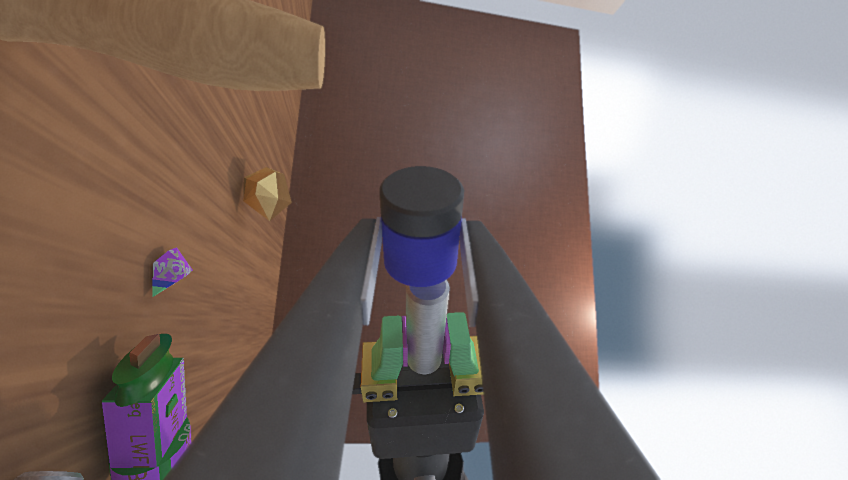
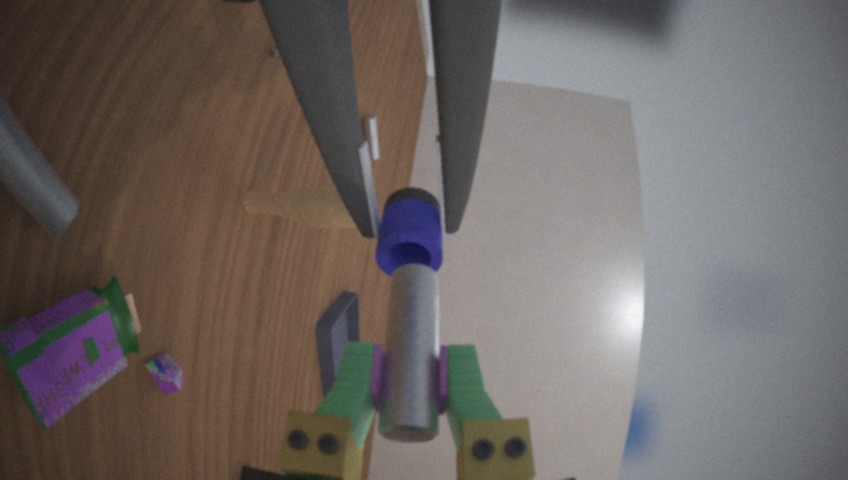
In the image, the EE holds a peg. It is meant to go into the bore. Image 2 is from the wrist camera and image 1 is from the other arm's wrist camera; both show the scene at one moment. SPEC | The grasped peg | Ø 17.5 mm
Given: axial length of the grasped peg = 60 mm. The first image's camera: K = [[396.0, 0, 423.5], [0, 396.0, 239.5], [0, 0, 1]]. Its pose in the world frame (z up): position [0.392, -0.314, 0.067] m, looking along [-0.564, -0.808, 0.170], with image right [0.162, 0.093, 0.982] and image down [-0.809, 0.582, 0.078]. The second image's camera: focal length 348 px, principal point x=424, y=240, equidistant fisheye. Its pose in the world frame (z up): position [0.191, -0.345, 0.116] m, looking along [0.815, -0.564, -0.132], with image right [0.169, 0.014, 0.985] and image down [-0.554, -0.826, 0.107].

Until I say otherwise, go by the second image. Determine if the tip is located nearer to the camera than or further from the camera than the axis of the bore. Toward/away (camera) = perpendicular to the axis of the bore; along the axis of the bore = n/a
nearer

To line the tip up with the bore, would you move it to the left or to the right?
left

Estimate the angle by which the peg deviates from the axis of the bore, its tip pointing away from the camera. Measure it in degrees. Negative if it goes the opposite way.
-3

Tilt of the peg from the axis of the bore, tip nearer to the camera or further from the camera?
nearer
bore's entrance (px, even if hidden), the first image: x=420, y=259
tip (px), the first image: x=427, y=285
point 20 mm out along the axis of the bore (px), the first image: x=419, y=293
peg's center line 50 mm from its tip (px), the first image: x=424, y=349
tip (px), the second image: x=414, y=276
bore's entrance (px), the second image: x=408, y=258
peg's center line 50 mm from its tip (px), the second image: x=409, y=405
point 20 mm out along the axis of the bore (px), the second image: x=406, y=296
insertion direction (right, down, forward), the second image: [0.02, -0.66, 0.76]
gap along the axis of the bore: 1.2 cm
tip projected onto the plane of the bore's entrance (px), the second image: x=415, y=254
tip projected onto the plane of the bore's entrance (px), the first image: x=428, y=263

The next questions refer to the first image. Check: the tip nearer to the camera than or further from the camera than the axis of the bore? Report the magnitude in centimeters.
nearer, 0.2 cm

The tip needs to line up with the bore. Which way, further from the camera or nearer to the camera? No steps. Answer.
further
